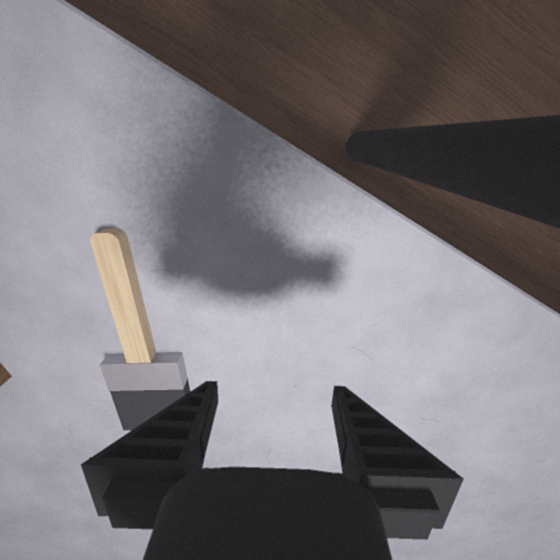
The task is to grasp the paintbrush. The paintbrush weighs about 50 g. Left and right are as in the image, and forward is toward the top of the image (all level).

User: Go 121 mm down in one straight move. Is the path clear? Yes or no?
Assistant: No
